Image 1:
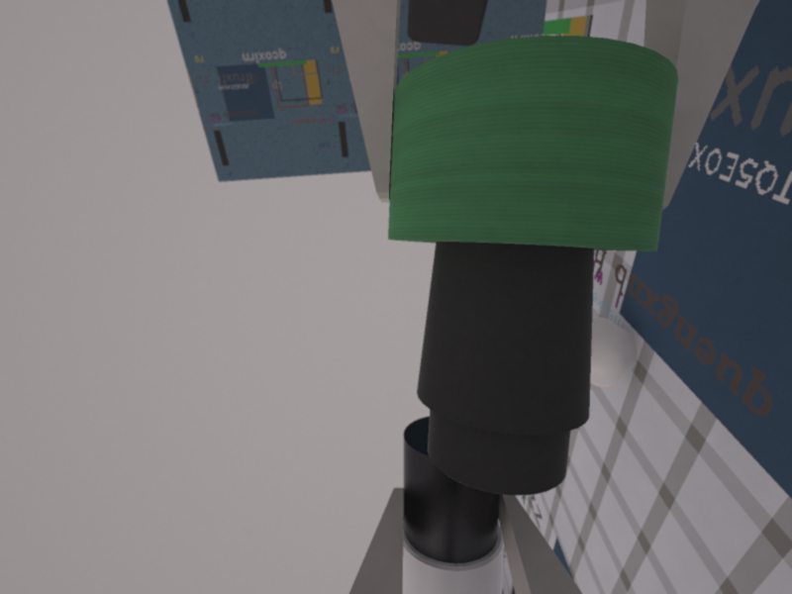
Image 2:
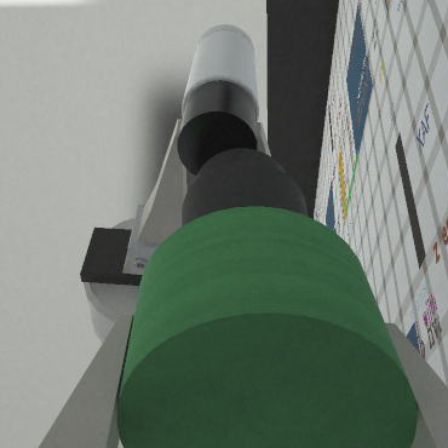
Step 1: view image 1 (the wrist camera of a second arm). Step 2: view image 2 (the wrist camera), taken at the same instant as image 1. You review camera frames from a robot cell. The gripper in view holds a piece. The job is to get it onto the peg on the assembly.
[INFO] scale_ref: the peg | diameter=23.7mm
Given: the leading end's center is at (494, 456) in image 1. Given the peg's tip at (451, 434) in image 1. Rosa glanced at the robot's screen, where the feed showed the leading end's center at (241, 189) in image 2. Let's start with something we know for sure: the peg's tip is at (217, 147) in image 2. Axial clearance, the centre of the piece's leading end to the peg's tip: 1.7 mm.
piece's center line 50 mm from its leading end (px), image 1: (513, 218)
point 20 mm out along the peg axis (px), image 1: (453, 355)
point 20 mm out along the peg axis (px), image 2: (213, 185)
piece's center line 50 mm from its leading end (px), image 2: (254, 322)
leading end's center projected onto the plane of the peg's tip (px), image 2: (241, 186)
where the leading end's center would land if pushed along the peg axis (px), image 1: (494, 463)

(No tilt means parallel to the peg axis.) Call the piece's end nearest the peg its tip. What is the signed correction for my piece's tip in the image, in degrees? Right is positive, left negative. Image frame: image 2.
3°

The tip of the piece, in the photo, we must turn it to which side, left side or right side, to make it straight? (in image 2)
right

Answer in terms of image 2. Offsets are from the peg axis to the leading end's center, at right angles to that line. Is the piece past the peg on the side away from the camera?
Yes

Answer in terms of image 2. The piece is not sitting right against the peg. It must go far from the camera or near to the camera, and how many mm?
Near to the camera, by 13.0 mm.

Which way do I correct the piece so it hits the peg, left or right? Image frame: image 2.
left

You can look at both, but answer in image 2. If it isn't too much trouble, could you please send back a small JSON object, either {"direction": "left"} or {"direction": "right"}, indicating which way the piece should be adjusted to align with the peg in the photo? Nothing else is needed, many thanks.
{"direction": "left"}
